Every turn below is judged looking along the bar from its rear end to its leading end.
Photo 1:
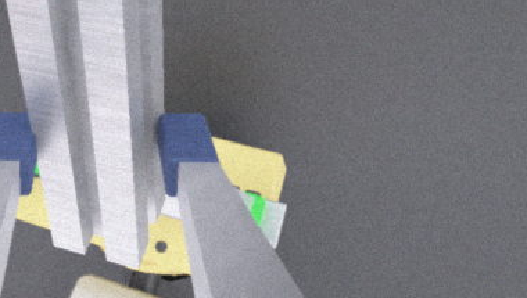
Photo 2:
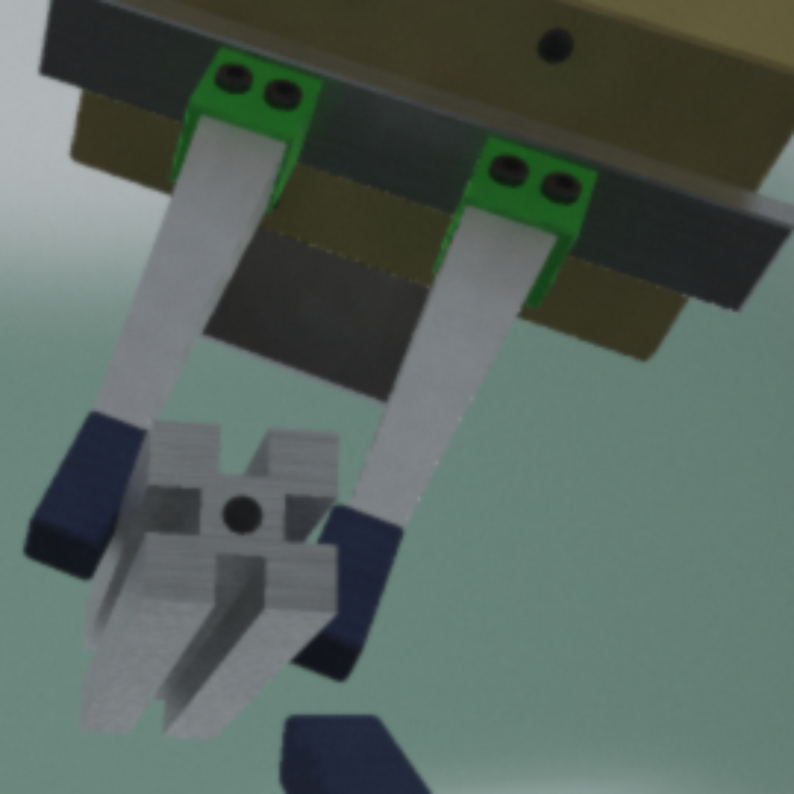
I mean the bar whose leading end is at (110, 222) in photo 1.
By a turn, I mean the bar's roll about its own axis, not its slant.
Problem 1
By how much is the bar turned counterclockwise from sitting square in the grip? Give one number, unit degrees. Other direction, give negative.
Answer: -20.0

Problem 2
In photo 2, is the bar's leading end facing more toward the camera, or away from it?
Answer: toward

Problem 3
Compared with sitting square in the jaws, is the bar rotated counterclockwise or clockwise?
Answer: clockwise
